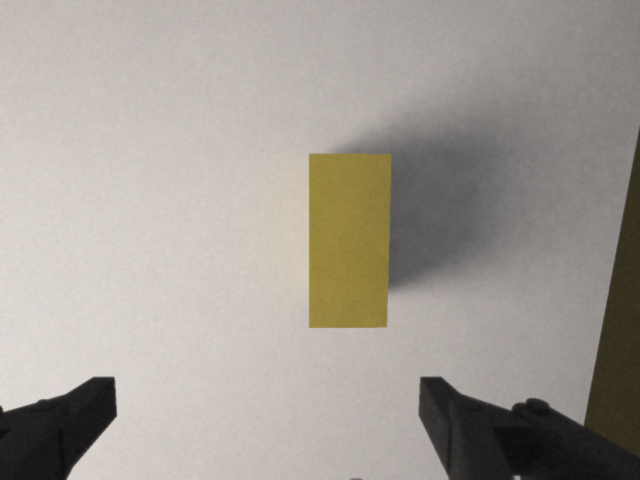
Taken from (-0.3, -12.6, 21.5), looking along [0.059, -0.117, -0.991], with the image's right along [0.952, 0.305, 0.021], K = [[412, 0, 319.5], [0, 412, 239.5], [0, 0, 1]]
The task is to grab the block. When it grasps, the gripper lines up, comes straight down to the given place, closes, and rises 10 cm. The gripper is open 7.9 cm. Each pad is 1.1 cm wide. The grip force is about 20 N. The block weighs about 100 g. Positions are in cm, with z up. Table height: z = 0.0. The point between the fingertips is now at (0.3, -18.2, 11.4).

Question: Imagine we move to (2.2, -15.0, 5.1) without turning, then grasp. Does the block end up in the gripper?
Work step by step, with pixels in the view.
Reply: Open fingertips: (252, 260) and (447, 261)
Their height above the table: 5.1 cm
Way in: clear.
Between the pads: nothing. They close 0.3 cm short of it.
Answer: No.

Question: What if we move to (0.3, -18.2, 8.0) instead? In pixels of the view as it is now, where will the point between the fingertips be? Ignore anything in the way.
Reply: (279, 346)

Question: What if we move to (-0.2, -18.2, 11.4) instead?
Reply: (247, 390)

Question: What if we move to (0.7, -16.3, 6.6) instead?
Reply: (307, 288)

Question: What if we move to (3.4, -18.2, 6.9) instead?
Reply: (358, 359)
